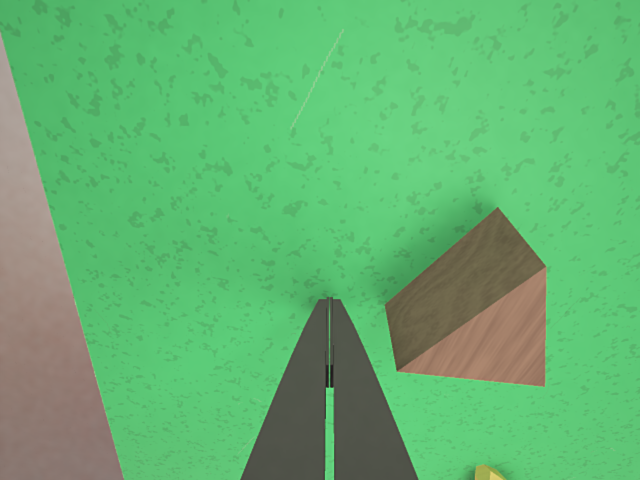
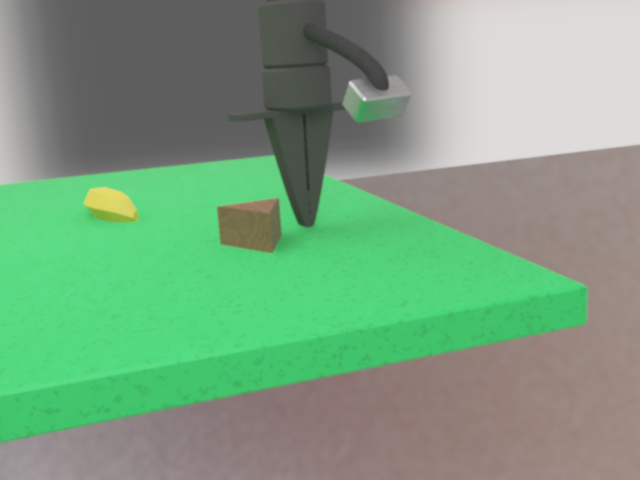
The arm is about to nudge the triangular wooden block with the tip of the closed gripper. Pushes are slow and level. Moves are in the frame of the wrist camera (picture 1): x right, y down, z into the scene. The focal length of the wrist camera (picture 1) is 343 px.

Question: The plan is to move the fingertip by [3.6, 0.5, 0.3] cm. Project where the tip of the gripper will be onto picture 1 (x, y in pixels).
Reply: [405, 318]

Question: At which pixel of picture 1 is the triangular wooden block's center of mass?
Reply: [475, 311]

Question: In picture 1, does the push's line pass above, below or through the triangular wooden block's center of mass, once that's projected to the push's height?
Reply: Below it

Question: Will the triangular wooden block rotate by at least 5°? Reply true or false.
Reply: true
